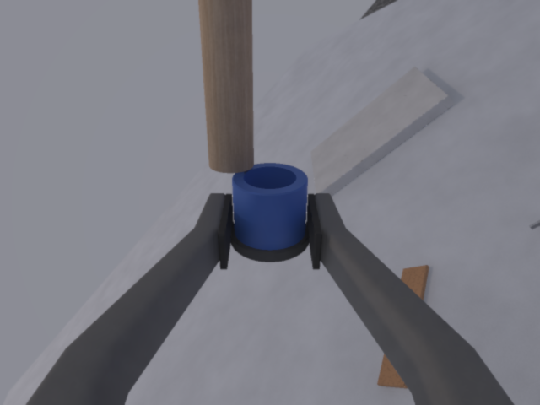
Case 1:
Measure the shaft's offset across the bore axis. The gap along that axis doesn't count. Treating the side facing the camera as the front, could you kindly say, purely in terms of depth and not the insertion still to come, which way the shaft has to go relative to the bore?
Toward the front

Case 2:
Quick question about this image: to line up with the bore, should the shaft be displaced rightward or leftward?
It should be displaced rightward.

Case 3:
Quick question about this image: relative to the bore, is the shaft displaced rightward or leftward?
It's displaced leftward.
